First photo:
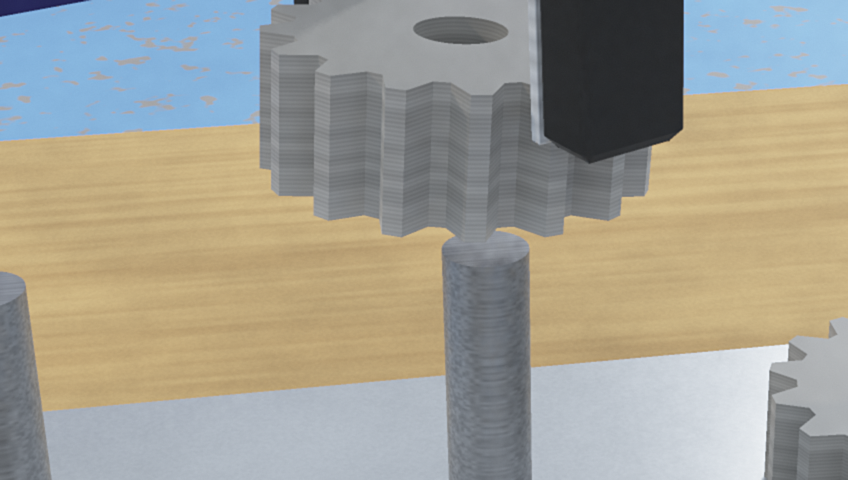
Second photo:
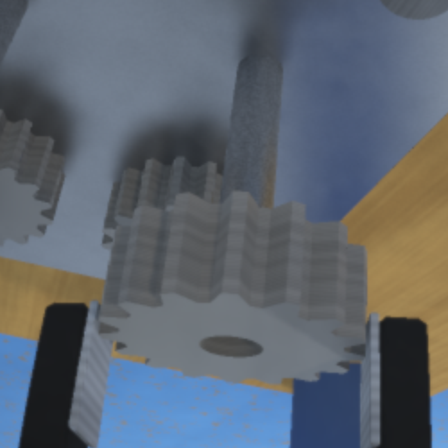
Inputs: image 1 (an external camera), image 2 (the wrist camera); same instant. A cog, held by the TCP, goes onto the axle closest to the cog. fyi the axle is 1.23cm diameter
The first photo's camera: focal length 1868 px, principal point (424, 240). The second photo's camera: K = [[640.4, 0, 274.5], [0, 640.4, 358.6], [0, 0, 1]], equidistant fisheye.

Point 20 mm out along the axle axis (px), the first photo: (482, 113)
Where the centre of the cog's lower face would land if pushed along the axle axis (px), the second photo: (245, 206)
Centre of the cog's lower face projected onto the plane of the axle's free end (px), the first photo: (457, 255)
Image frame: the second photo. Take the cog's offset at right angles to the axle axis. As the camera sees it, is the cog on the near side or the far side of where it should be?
the near side
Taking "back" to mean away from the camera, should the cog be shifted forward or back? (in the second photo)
back
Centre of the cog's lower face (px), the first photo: (455, 165)
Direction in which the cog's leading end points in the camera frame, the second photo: [0.07, -0.95, 0.30]
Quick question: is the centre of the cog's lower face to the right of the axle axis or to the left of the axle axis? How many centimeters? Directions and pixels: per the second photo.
0.03 cm left
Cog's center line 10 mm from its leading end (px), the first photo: (457, 95)
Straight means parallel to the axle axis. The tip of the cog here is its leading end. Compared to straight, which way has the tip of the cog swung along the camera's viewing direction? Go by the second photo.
Toward the camera
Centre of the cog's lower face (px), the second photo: (239, 259)
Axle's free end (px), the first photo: (485, 248)
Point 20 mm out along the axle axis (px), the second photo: (237, 298)
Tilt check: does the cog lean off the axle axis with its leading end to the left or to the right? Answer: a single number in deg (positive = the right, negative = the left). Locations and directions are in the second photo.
0
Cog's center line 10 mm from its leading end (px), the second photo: (235, 304)
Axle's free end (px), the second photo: (245, 218)
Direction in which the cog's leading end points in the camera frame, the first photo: [-0.03, 0.92, 0.39]
